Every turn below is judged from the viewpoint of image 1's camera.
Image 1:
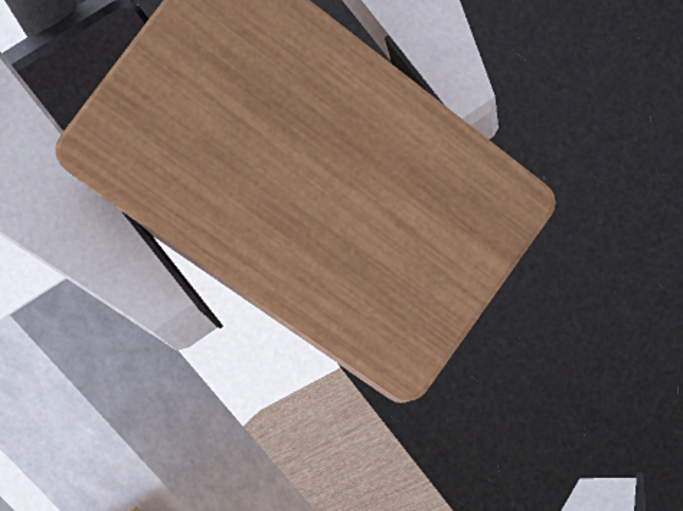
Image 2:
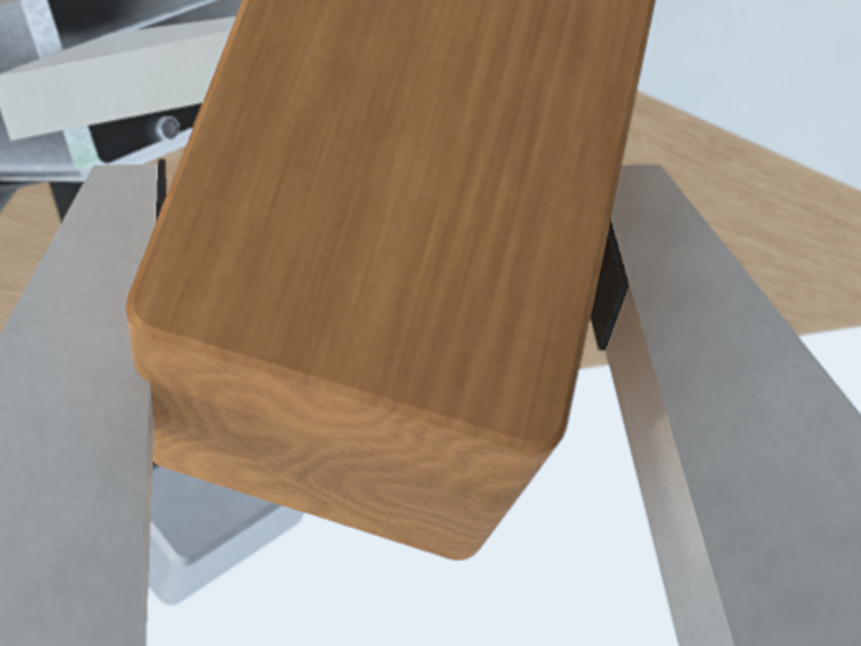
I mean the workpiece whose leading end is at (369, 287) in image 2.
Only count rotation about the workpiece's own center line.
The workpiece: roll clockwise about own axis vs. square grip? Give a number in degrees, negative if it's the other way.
-18

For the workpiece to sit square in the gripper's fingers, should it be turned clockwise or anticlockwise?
clockwise
